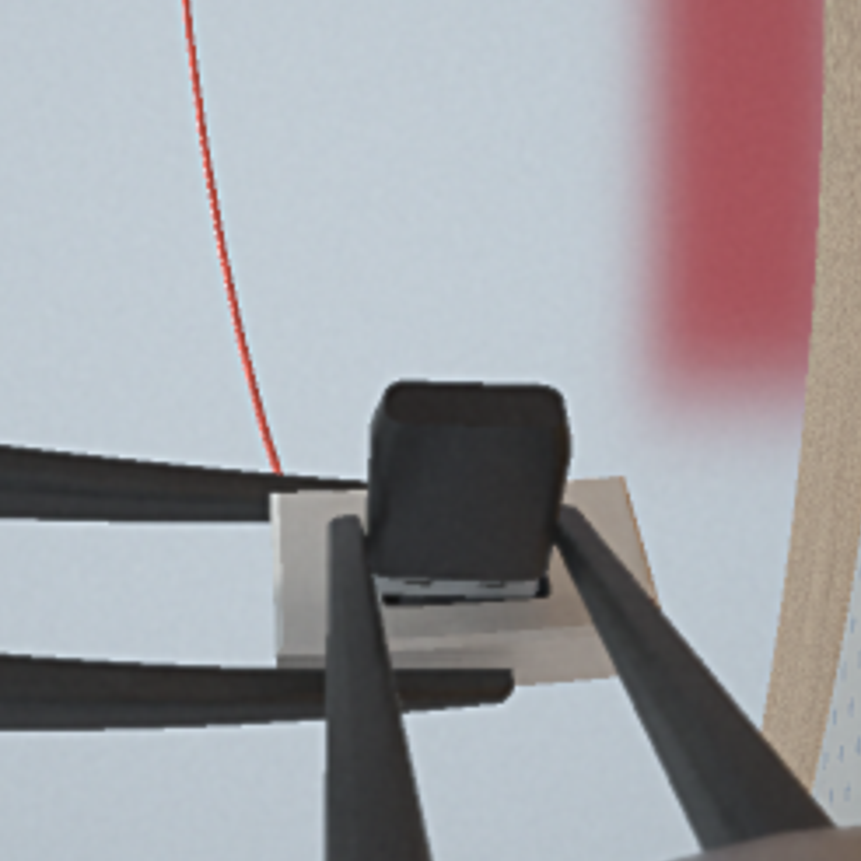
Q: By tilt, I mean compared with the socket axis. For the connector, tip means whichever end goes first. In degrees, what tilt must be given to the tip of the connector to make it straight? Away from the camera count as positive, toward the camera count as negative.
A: +6°

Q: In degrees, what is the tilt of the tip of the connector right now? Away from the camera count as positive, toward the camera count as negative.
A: -6°

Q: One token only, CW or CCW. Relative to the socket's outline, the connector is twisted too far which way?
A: CW

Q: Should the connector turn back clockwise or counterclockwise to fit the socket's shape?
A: counterclockwise

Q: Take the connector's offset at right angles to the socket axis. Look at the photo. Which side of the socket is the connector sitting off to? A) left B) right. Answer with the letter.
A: A

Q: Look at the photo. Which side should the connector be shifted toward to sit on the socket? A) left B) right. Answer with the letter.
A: B

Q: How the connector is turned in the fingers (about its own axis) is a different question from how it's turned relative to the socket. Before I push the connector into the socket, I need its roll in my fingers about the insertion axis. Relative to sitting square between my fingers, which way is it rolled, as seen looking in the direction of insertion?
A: Clockwise
